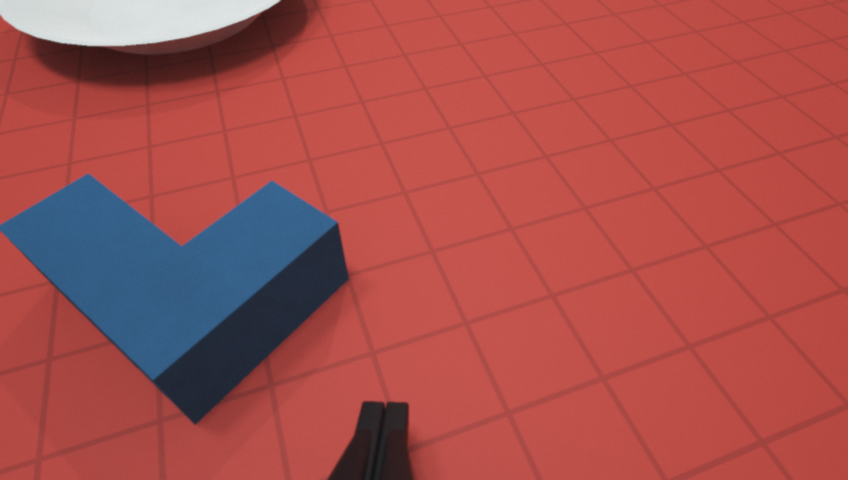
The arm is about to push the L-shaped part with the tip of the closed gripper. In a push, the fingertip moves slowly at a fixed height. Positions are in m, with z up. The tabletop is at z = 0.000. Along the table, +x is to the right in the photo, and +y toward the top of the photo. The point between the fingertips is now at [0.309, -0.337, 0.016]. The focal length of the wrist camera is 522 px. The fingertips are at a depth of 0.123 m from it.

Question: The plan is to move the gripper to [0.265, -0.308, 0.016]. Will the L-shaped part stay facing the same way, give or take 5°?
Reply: Yes.

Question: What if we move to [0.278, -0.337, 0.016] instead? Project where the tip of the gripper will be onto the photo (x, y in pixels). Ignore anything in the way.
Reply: [251, 417]

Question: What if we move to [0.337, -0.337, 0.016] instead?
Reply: [502, 417]

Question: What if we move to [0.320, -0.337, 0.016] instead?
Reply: [429, 418]

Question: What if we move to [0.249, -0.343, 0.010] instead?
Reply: [129, 453]
